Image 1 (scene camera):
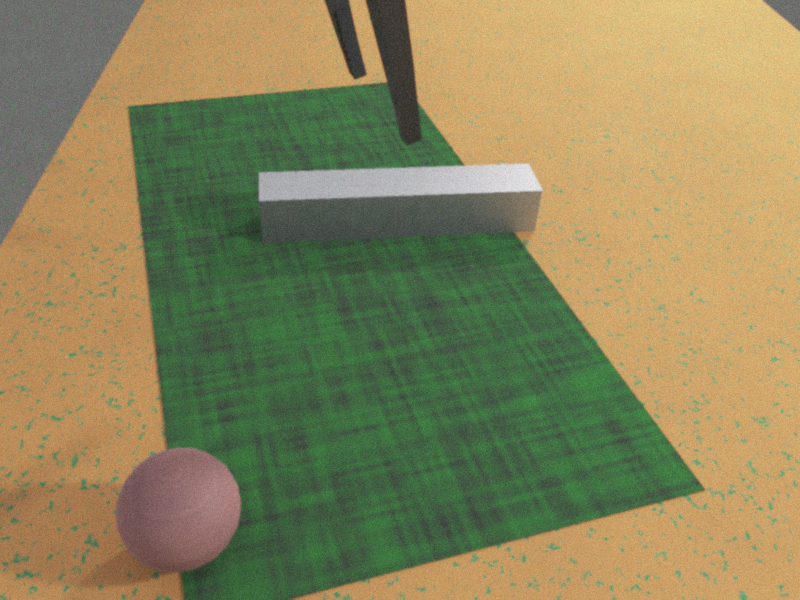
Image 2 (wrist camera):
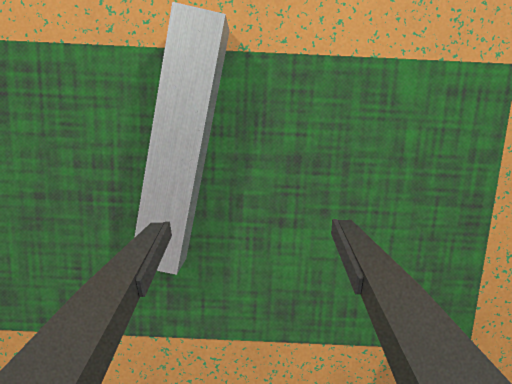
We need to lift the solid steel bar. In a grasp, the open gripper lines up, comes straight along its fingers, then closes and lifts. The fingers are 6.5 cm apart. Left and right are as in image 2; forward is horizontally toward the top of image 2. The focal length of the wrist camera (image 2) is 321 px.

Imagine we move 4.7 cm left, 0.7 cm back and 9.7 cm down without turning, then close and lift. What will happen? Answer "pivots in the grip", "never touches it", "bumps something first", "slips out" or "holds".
pivots in the grip

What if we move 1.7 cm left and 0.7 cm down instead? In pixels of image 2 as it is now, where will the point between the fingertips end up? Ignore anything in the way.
[212, 222]

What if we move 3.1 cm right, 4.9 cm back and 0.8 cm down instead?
[321, 326]
